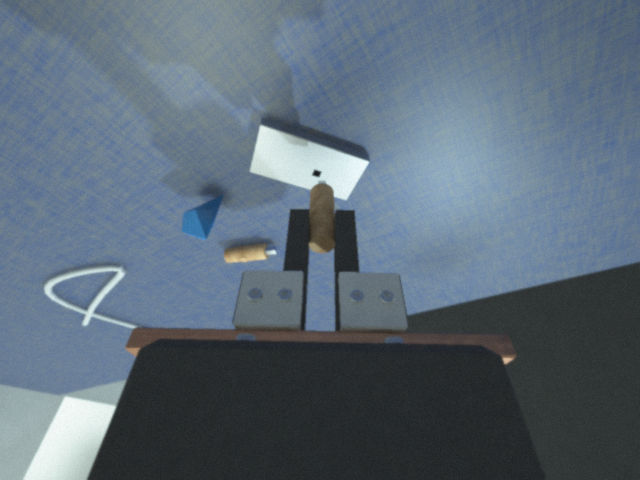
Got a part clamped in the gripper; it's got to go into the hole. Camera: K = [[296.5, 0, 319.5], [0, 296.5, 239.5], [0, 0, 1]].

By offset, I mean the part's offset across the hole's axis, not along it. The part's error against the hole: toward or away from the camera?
Toward

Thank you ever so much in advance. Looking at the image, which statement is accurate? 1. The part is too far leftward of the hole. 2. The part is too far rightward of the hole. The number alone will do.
2

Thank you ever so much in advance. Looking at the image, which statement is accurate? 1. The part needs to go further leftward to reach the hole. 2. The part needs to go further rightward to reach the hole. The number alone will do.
1
